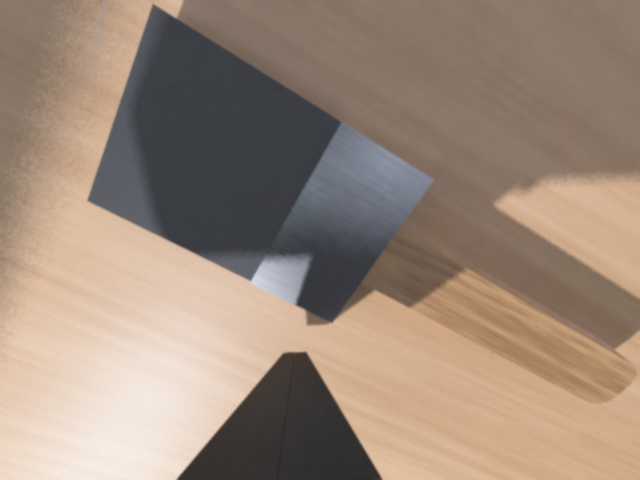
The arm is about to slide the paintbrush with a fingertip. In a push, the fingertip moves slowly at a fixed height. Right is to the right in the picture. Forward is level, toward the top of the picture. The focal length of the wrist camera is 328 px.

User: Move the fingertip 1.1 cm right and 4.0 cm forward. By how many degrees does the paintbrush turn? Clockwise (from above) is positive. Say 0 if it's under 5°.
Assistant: 12

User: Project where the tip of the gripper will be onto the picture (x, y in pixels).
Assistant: (332, 241)

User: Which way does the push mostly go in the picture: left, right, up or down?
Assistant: up

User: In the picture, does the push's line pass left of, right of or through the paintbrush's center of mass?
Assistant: Left of it
